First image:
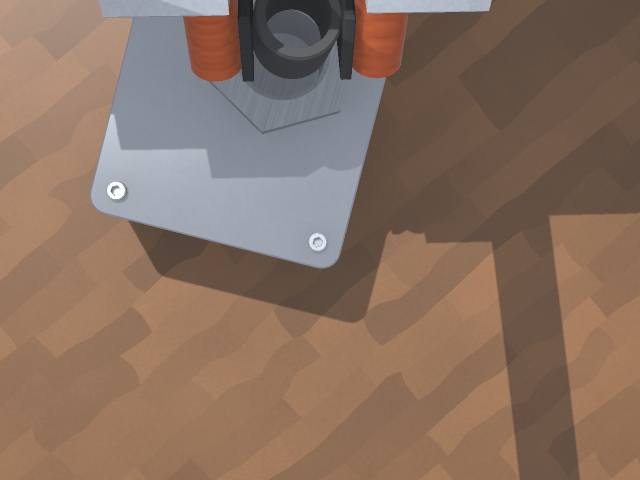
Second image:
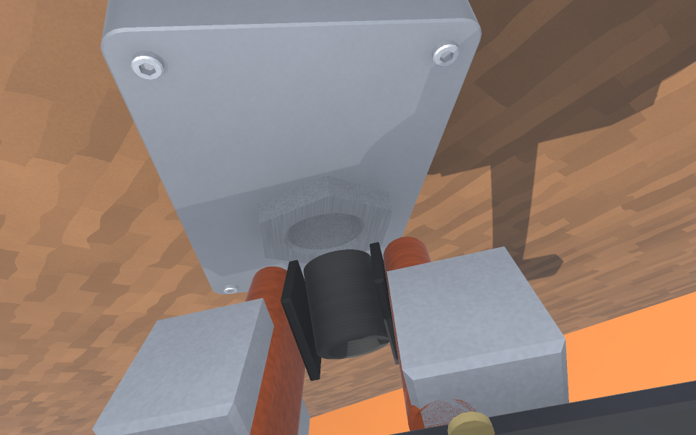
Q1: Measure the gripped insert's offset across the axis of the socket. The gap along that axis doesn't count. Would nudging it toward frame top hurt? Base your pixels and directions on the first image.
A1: Yes
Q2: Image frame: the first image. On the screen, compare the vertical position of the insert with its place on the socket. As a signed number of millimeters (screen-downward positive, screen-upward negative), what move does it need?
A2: +0.7 mm
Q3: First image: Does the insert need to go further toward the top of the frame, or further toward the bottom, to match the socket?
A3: Further toward the bottom
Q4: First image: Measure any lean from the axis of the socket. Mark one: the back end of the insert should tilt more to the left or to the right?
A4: left
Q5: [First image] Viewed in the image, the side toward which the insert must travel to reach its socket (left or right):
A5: Left
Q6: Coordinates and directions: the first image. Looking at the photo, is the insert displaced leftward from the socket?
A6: No
